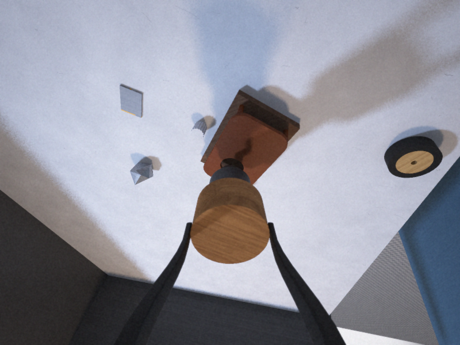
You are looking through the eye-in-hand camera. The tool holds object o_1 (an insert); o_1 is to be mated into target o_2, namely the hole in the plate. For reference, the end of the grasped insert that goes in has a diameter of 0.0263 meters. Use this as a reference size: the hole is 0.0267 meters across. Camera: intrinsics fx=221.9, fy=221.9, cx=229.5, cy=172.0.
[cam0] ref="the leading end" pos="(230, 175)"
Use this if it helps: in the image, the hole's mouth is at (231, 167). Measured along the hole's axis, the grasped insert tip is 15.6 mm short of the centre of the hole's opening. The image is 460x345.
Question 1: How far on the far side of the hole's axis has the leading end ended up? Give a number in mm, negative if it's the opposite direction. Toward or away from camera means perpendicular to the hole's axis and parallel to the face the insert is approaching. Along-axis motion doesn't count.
-3
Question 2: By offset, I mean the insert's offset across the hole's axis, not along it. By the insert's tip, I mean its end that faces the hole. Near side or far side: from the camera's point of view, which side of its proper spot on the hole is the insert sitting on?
Near side
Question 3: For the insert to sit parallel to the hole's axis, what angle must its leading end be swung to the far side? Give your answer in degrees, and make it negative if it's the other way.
-20
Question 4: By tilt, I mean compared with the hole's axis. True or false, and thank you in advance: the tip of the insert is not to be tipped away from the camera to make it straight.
True
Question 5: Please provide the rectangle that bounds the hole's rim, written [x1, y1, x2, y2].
[220, 158, 243, 175]
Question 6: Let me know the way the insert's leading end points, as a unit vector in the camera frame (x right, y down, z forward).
[0.00, -0.47, 0.88]
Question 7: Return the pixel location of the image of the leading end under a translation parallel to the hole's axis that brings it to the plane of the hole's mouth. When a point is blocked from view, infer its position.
(232, 165)
